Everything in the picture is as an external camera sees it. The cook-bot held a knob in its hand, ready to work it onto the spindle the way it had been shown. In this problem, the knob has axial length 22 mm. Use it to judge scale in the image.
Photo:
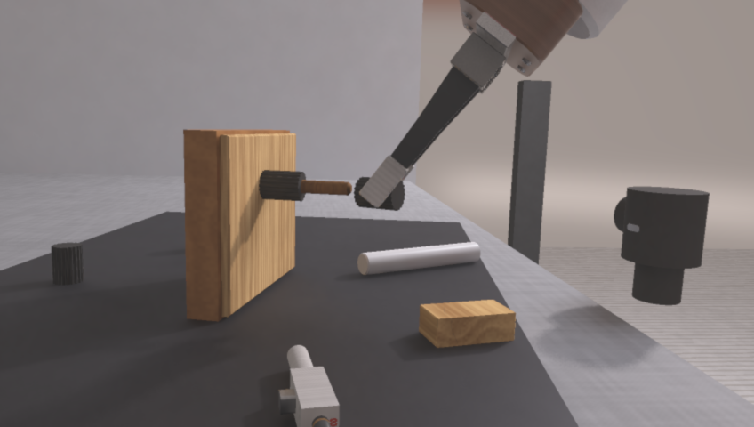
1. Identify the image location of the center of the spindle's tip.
(351, 188)
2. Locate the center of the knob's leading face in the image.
(361, 192)
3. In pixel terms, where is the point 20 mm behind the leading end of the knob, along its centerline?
(394, 194)
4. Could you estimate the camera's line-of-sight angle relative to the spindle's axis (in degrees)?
78°
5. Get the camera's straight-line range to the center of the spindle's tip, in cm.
32.2 cm
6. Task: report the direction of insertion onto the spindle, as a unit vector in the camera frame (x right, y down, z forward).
[-0.99, -0.05, 0.16]
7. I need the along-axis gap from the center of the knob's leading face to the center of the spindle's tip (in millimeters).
6.4 mm
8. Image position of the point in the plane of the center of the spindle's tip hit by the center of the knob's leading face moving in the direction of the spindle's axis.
(349, 191)
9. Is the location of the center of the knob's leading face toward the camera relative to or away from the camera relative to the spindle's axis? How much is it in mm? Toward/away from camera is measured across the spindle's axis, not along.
Hard to tell from this view: somewhere between 11.0 mm toward and 1.0 mm away. I'd look again from closer, or from another side.
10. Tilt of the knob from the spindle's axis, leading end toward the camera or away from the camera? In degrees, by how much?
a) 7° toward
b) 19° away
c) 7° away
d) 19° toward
b
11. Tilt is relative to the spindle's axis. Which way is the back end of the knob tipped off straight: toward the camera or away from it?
The back end is tipped toward the camera.
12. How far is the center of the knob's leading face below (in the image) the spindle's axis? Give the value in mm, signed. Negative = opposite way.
1.5
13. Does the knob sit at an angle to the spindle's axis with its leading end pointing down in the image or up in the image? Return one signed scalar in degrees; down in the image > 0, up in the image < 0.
-2
